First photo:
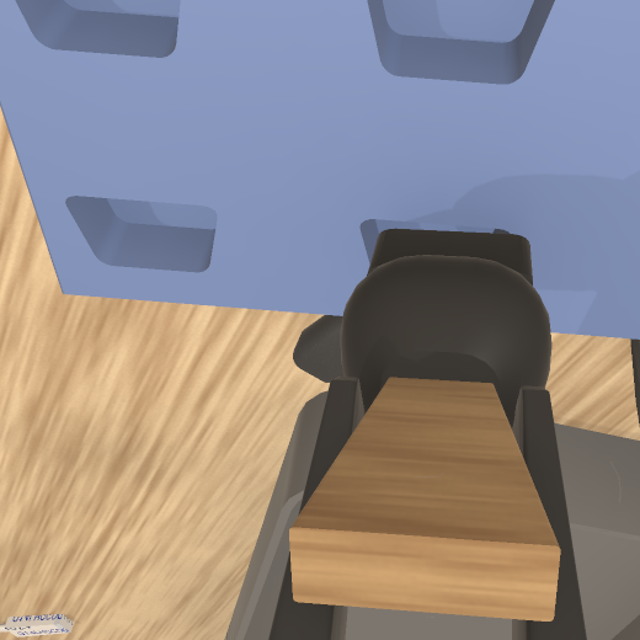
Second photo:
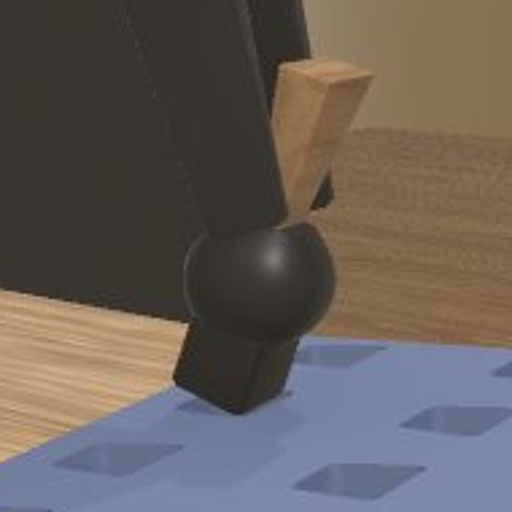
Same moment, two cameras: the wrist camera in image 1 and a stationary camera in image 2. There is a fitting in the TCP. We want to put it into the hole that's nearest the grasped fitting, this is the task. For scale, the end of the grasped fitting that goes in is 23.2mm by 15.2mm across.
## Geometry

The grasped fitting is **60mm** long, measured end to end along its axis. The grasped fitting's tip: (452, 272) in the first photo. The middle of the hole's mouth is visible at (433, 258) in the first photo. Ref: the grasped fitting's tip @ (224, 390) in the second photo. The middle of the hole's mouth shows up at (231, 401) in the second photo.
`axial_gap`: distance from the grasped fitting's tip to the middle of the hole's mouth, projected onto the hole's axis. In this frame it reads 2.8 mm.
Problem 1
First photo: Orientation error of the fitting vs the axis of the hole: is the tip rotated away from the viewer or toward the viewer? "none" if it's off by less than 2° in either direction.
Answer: away

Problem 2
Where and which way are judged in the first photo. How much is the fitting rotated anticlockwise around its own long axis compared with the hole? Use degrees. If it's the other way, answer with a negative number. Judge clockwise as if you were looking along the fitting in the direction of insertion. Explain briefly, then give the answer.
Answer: Across its tip, its midline runs from (384, 269) to (522, 276)
Matched to the hole, that would run from (384, 265) to (521, 280)
So it's rolled about 4° anticlockwise
So: 4
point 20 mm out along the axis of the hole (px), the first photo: (427, 361)
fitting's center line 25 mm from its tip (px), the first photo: (443, 364)
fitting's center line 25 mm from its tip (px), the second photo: (266, 258)
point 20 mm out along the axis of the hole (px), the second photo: (229, 290)
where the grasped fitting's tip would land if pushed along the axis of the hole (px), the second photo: (224, 405)
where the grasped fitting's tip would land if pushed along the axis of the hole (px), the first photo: (453, 260)

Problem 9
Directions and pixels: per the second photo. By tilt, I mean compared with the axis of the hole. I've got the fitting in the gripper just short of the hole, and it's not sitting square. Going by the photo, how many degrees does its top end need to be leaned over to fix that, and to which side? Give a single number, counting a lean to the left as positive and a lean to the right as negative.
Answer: 18°
